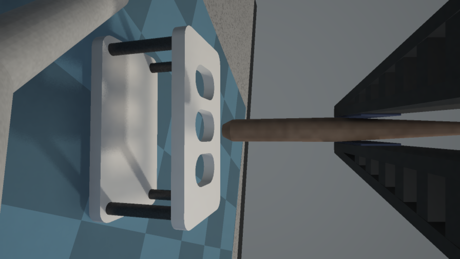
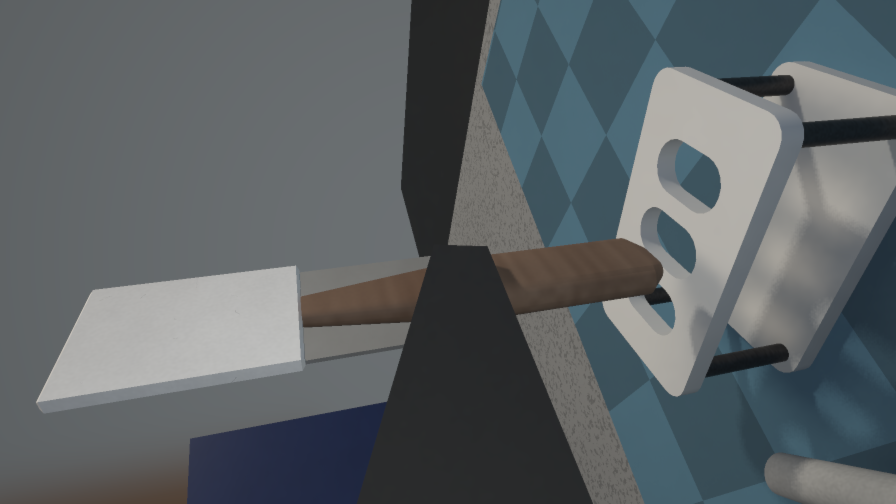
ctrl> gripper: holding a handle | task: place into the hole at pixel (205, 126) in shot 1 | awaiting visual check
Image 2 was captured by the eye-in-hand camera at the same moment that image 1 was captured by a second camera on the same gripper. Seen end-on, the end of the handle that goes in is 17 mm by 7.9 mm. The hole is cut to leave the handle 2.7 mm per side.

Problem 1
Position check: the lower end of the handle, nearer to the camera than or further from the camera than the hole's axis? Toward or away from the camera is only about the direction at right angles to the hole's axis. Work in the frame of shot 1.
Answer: Nearer
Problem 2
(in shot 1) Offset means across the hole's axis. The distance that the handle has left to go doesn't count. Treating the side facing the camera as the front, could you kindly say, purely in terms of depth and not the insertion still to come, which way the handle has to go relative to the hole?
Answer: Toward the back
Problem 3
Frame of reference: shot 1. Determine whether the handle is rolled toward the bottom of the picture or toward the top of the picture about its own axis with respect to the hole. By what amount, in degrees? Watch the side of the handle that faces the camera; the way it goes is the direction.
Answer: Down, 2 degrees
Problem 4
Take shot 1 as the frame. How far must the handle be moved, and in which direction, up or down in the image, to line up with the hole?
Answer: 1.9 mm up
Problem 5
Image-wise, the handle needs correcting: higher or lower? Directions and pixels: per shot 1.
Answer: Higher
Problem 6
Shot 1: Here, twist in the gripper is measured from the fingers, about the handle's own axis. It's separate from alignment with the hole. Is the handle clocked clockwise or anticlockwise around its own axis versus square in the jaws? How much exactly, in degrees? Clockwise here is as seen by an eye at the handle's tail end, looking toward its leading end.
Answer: 0 degrees
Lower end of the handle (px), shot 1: [225, 130]
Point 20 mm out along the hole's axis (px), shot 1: [252, 125]
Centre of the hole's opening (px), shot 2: [666, 242]
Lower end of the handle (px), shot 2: [649, 263]
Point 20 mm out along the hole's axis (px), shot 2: [594, 251]
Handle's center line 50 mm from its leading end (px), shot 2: [436, 293]
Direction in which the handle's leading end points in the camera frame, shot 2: [0.96, -0.12, 0.24]
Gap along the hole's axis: 12.0 mm
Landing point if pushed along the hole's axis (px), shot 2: [694, 256]
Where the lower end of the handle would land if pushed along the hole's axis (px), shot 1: [196, 130]
